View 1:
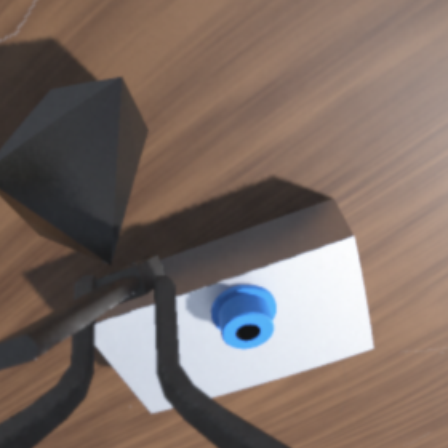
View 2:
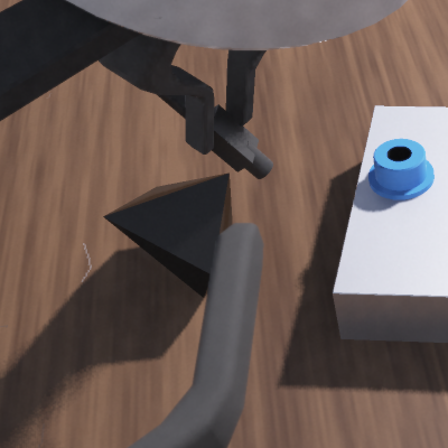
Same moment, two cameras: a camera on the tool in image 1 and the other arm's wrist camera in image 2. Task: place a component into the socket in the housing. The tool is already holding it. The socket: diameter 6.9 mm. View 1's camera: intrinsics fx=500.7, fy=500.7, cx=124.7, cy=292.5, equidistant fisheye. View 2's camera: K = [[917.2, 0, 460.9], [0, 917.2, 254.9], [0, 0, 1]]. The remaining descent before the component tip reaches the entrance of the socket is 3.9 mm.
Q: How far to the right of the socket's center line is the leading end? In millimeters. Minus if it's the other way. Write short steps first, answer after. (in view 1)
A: Leading end at (150, 269), socket at (248, 332)
Gap along the axis ≈ 3.9 mm
Pushed straight in, it lands at (150, 258)
Its miss has a component of 87.6 px to the left
Scale that way ≈ 4.09 px/mm
Offset = 87.6 / 4.09 = 21.4 mm
Answer: -21.4
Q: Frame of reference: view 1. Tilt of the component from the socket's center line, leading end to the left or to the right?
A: Right
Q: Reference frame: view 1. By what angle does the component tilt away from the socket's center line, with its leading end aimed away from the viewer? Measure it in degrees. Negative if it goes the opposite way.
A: 33
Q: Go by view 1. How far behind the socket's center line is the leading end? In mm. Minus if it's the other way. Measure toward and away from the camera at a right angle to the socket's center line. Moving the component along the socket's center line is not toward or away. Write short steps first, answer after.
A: View 1: leading end at (150, 269), socket at (248, 332)
View 2: leading end at (265, 170), socket at (399, 153)
Let g be the gap along the axis, d the offset away from view 1's camera, and s the offset to the right in view 1
s ≈ -21.4 mm
In view 1 it looks -17.7 mm out along the axis: 0.75 g + 0.65 d + 0.07 s = -17.7
In view 2 it looks -1.4 mm out along the axis: 0.79 g - 0.26 d + 0.56 s = -1.4
Solving: g = 3.8 mm, d = -29.3 mm
Answer: -29.3
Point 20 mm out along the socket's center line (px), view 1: (259, 394)
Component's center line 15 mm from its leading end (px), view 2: (223, 134)
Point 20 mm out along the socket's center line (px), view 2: (393, 92)
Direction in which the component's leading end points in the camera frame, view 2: [0.59, 0.56, 0.59]
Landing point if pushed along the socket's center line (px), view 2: (267, 181)
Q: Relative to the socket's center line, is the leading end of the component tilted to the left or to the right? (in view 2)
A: Right
